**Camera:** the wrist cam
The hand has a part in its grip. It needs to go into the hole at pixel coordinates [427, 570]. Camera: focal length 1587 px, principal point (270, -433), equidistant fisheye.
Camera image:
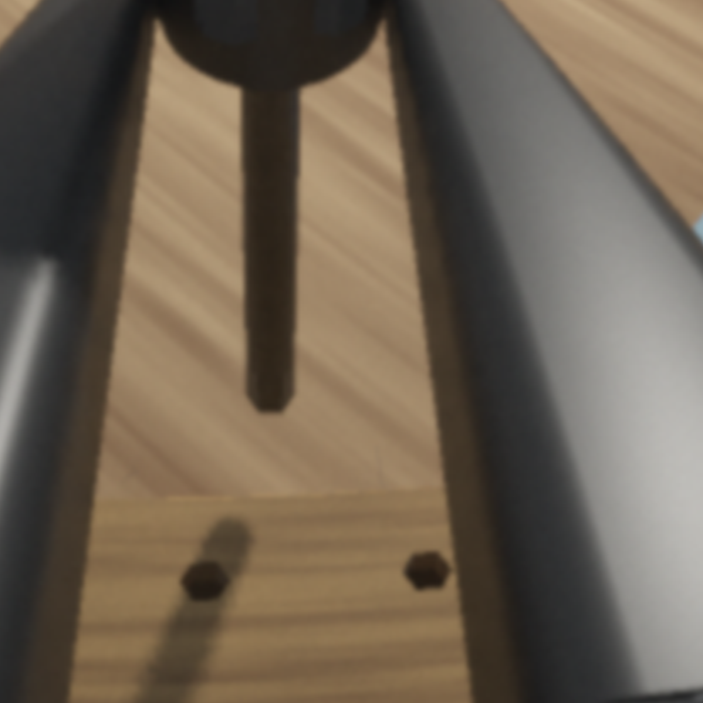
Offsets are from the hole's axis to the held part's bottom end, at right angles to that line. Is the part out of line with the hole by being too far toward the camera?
No

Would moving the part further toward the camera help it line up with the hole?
Yes

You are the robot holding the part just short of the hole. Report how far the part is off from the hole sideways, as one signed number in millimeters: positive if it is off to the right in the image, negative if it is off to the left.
-21.5 mm

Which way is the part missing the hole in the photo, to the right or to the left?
It's missing it to the left.
